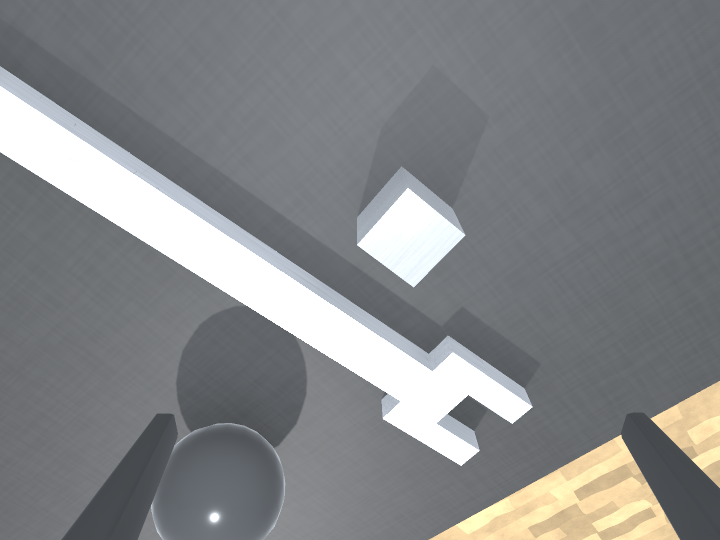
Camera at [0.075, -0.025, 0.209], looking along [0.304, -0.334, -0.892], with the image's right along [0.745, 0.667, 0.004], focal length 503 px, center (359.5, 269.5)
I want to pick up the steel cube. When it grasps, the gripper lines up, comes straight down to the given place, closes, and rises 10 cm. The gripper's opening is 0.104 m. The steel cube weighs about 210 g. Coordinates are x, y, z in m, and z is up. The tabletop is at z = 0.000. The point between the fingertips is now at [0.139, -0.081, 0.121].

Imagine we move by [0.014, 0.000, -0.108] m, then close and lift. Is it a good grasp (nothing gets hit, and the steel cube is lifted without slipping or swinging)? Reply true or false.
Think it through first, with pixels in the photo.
Open fingertips: [284, 260] and [524, 260]
Their height above the table: 0.014 m
Way in: clear.
The fingers overlap it by 0.016 m from their tips.
They meet a corner or a slope.
That's too steep for friction to hold.
Answer: false

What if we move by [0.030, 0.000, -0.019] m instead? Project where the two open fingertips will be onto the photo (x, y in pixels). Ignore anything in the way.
[289, 428] and [654, 428]

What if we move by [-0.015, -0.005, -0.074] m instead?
[199, 261] and [490, 261]

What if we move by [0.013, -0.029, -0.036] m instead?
[198, 415] and [520, 414]
